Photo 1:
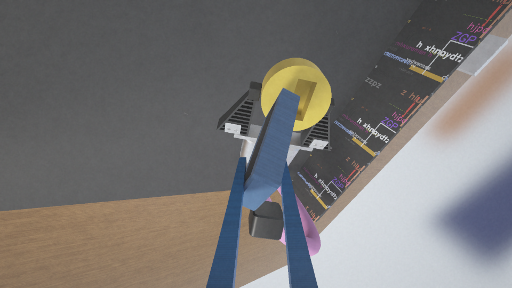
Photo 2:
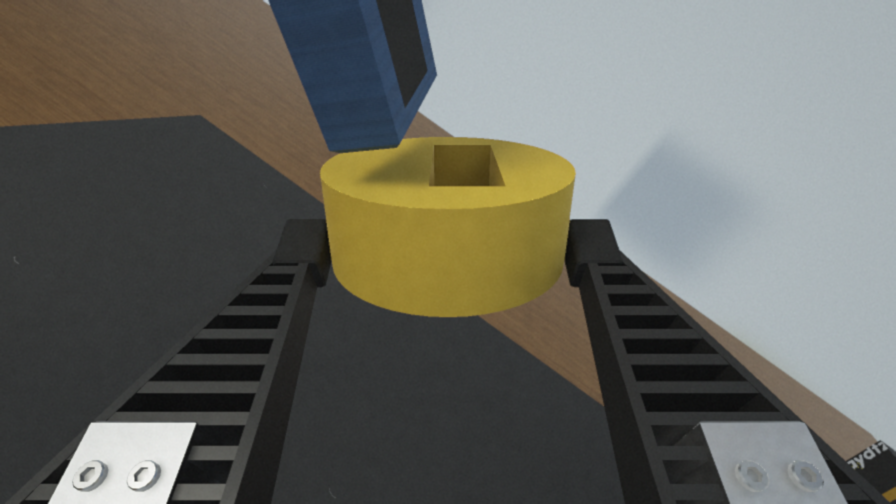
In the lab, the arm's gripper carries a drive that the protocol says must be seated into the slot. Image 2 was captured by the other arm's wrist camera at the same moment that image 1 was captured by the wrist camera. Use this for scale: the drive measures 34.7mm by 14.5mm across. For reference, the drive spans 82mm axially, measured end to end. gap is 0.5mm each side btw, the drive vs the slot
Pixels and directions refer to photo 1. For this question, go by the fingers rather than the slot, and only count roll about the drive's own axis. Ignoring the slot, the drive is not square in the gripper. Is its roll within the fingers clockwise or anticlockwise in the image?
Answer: Clockwise
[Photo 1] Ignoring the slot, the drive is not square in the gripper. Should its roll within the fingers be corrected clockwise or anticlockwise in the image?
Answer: Anticlockwise
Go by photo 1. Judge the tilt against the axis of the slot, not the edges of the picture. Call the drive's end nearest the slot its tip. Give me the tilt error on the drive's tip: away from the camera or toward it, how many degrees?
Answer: Toward the camera, 6°
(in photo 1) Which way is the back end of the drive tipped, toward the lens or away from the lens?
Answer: Away from the lens
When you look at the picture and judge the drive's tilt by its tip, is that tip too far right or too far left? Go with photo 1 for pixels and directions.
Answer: The tip is too far right.
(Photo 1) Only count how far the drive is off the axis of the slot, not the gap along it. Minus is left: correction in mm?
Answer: 16.0 mm
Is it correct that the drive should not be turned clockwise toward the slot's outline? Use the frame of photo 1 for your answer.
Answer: Yes
